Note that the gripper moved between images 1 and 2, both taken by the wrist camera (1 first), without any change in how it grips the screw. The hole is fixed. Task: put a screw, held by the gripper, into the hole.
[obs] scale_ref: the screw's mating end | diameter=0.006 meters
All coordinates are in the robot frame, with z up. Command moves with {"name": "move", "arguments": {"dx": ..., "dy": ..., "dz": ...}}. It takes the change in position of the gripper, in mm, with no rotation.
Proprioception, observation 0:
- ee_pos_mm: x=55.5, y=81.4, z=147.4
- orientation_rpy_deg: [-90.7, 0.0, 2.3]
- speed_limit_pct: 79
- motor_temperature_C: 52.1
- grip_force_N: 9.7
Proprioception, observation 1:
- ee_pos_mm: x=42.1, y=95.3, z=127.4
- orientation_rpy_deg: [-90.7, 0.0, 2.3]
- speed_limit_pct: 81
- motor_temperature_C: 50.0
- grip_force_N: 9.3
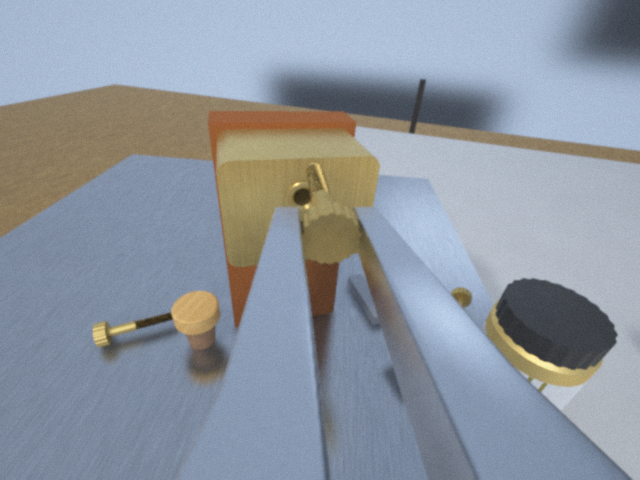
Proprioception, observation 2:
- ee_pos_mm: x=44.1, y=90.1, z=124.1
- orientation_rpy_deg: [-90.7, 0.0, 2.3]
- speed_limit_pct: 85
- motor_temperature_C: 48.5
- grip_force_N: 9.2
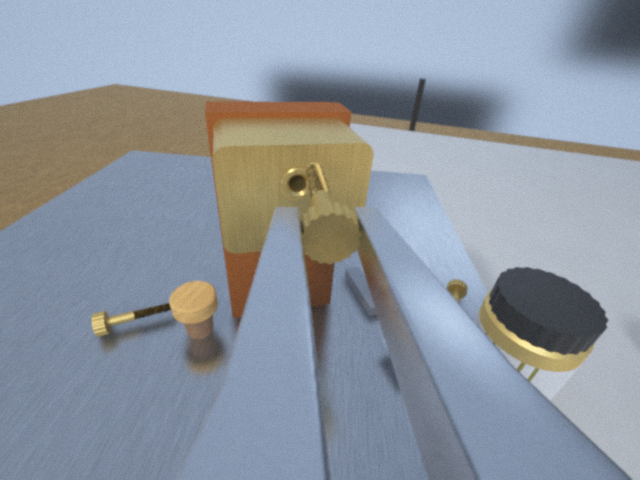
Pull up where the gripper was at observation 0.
x=55.5, y=81.4, z=147.4

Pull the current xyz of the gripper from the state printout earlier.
x=44.1, y=90.1, z=124.1
